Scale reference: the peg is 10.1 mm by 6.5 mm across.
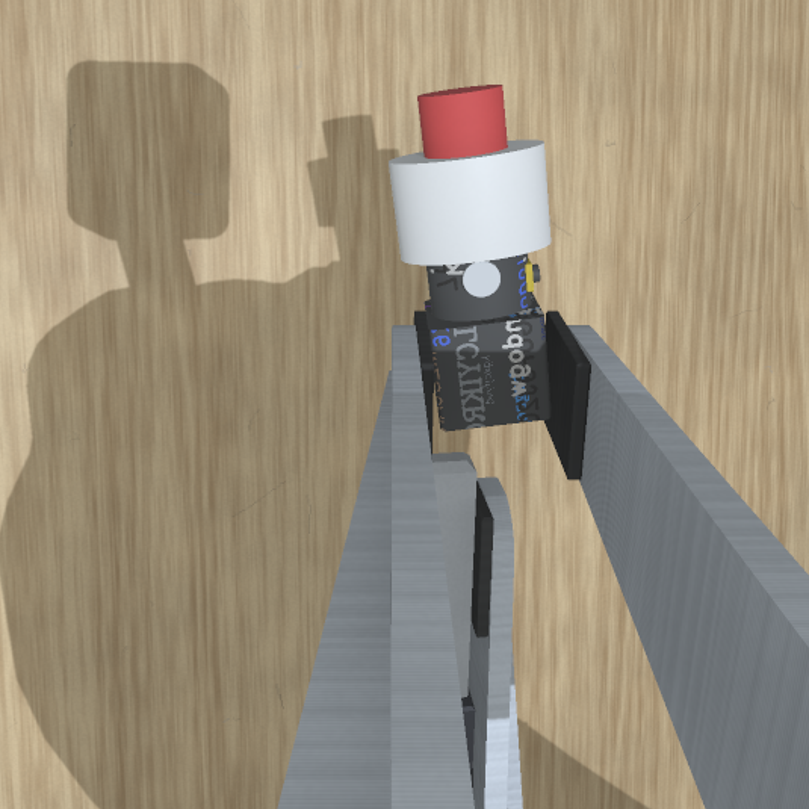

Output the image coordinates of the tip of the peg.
(446, 457)
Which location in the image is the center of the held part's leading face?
(491, 405)
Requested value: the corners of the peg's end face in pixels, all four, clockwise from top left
(426, 453), (463, 451), (466, 460), (429, 462)
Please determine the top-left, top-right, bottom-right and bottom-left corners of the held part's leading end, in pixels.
(435, 393), (536, 381), (553, 419), (440, 433)
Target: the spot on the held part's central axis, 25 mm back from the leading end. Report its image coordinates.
(478, 282)
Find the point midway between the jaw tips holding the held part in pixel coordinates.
(483, 361)
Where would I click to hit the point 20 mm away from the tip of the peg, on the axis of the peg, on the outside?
(449, 357)
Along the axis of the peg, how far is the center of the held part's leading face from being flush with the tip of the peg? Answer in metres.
0.007 m
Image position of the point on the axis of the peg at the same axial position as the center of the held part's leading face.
(447, 423)
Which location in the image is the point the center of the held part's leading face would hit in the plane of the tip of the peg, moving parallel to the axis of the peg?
(489, 438)
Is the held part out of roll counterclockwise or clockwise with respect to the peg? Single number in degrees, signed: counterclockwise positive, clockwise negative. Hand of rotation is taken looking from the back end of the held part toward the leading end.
-7
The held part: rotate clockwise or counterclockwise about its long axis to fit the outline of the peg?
Counterclockwise
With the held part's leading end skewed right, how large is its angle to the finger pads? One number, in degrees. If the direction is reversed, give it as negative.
8
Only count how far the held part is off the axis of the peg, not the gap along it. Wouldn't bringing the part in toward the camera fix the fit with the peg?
Yes
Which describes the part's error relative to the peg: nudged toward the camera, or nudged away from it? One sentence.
It's nudged away from the camera.
